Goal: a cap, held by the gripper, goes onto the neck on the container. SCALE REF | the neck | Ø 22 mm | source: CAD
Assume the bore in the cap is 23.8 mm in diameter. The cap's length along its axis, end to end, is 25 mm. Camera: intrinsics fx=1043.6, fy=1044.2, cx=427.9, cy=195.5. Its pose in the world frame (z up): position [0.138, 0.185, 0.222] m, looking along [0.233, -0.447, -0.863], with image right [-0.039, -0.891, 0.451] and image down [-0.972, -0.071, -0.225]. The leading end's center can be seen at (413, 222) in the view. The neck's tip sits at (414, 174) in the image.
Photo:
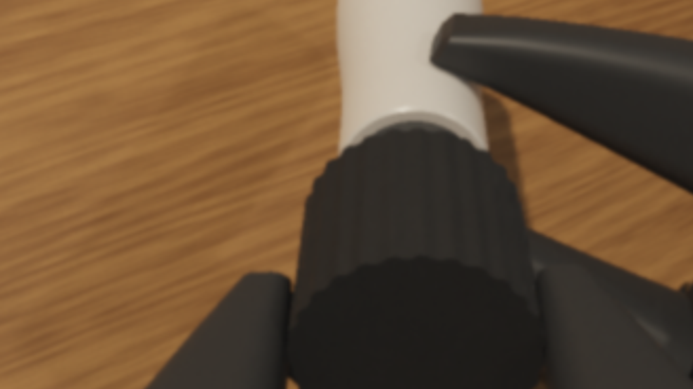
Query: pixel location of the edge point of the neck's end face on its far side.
(415, 234)
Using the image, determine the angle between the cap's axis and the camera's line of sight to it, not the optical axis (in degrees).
35
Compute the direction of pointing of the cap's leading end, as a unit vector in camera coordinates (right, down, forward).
[-0.03, -0.56, 0.83]
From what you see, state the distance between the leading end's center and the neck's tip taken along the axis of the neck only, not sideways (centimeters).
1.87
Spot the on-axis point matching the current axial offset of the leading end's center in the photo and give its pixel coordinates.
(416, 255)
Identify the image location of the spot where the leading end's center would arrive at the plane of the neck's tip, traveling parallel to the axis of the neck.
(411, 143)
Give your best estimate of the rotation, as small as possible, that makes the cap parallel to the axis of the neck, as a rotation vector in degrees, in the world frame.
[0, -1, 0]
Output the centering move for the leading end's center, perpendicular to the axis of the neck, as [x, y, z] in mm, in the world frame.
[-3.5, -2.0, -3.4]
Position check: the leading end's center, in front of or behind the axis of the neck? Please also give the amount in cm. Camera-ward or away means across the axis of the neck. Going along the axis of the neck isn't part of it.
0.52 cm in front
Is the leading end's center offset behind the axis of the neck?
No
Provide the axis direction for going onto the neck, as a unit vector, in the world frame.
[0.74, -0.30, -0.59]
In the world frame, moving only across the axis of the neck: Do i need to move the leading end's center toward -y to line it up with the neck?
Yes
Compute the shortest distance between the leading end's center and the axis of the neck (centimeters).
0.53
